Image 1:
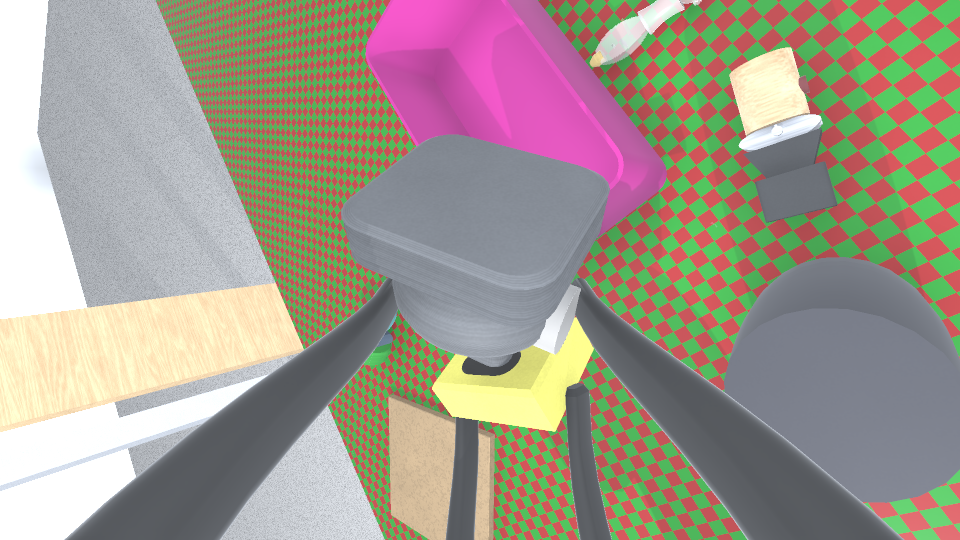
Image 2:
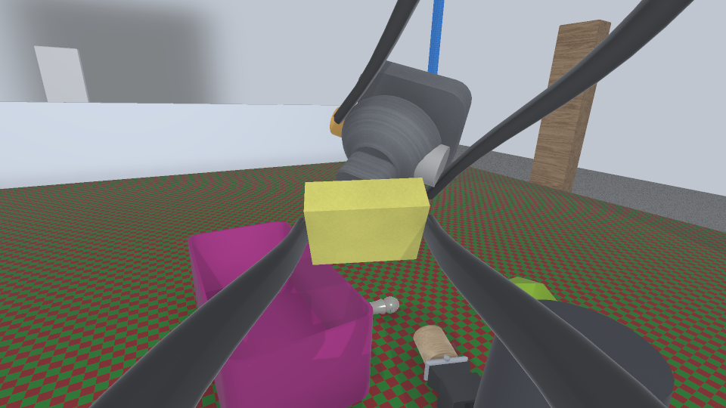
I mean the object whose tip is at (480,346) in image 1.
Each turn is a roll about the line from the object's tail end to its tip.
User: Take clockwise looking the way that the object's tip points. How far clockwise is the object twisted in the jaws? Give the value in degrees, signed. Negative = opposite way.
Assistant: 28
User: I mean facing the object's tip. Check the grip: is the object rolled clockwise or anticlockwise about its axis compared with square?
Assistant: Anticlockwise
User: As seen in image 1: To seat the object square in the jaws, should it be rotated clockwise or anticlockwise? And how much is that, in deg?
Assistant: 28 deg anticlockwise
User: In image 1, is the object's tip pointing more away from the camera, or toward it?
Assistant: Away
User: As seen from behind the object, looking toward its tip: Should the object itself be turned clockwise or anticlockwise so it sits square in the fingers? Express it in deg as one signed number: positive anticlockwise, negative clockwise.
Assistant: 28
